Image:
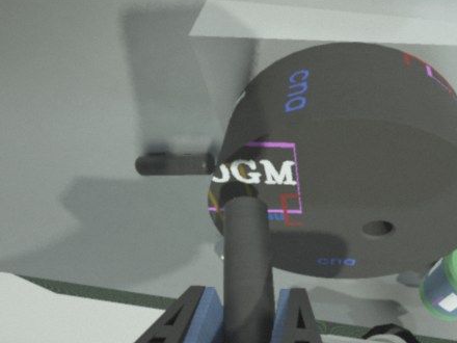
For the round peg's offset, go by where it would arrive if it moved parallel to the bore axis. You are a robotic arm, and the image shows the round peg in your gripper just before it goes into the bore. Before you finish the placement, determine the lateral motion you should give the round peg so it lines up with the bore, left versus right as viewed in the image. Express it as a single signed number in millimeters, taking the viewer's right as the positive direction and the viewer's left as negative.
+43 mm

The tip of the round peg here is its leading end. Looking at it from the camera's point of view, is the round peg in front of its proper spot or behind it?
front

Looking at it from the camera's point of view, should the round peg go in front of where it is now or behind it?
behind

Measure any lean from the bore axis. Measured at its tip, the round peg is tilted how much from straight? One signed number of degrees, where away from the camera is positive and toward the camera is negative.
-3°

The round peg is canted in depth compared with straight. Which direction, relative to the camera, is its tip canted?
Toward the camera

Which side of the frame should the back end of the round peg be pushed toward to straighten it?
Left

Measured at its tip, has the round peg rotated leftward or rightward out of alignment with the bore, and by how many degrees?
Leftward, 11°

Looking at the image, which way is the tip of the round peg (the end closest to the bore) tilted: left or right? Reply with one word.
left
